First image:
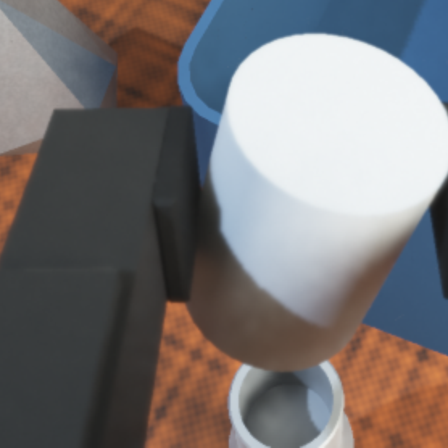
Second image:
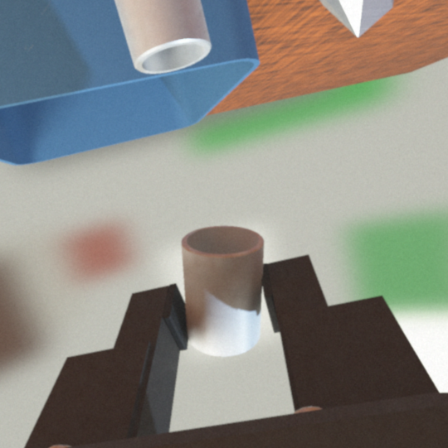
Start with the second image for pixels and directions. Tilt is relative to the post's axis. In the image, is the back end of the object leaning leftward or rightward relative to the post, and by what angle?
Leftward, 13°
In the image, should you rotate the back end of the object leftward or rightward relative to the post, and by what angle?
Rightward, 13°
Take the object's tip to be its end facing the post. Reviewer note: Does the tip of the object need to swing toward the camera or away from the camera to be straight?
The tip needs to swing 11° away from the camera.
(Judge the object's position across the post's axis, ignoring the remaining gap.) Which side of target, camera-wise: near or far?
Far.
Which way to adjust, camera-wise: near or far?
Near.
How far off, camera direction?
1.1 mm too far from the camera.
